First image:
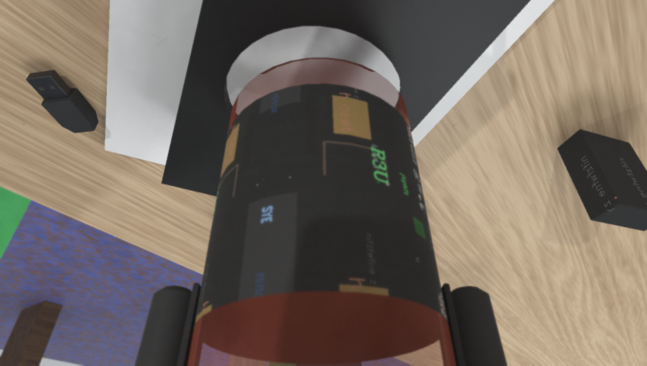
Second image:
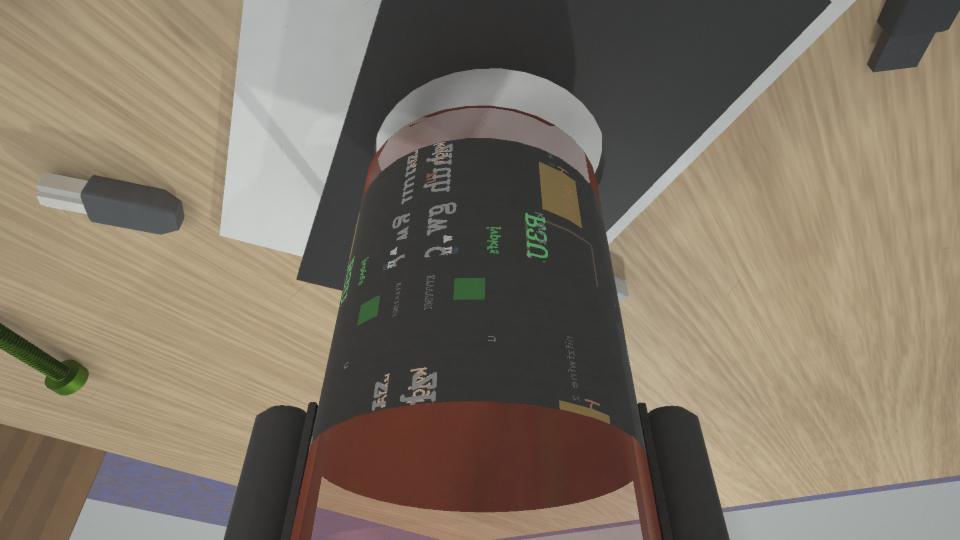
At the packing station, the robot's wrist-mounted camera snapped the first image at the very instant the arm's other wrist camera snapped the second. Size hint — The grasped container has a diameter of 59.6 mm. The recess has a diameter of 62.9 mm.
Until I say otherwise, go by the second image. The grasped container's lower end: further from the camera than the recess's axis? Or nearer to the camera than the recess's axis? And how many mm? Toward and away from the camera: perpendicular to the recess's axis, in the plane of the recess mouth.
0.2 mm nearer
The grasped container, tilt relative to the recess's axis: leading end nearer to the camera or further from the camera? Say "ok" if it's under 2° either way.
ok
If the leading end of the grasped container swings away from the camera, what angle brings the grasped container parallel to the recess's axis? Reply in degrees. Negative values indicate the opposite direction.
-1
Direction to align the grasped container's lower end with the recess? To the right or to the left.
right
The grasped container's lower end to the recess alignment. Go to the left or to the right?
right
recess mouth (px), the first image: [313, 105]
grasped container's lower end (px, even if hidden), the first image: [319, 126]
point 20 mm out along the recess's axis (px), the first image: [312, 147]
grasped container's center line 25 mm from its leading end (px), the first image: [320, 185]
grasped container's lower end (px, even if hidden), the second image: [481, 198]
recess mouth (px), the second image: [489, 172]
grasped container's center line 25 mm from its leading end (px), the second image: [480, 273]
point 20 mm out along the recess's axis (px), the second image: [489, 226]
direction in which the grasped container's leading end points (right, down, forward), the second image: [0.01, -0.79, 0.62]
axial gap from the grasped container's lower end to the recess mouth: 10.2 mm
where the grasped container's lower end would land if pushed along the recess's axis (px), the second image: [481, 171]
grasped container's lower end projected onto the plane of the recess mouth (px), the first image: [319, 106]
